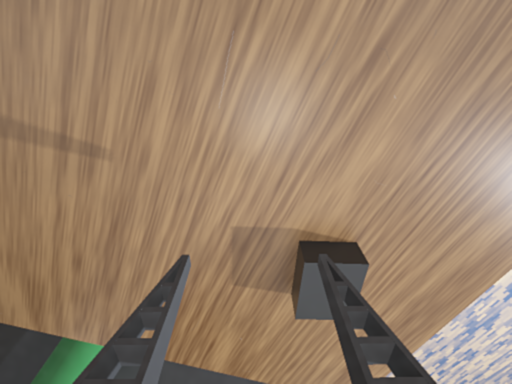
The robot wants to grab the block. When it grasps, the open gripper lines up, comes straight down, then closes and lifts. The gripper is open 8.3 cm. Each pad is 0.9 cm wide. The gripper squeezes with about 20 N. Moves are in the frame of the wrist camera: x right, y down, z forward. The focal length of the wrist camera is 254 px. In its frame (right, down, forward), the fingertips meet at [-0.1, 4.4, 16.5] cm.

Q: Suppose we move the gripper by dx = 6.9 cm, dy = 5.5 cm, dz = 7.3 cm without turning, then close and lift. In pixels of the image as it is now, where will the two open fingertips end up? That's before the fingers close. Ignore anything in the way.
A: [284, 297] and [372, 297]

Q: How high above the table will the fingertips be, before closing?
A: 3.4 cm

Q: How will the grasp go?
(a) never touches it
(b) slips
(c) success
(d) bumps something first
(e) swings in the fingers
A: a

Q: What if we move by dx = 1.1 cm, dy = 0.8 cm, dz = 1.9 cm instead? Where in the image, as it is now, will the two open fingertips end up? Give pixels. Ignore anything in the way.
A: [211, 264] and [326, 264]

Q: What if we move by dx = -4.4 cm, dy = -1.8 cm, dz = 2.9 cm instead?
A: [142, 225] and [251, 225]

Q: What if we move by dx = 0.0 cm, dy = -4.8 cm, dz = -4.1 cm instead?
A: [168, 184] and [339, 183]

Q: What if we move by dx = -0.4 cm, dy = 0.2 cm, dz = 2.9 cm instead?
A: [195, 251] and [304, 251]

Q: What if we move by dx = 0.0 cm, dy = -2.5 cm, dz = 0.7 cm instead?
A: [193, 219] and [315, 219]

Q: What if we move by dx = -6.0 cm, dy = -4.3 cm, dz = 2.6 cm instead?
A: [118, 192] and [229, 192]

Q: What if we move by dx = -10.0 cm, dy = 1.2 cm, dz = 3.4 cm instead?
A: [74, 264] and [180, 263]

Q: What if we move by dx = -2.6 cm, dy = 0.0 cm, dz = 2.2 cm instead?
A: [162, 252] and [276, 251]
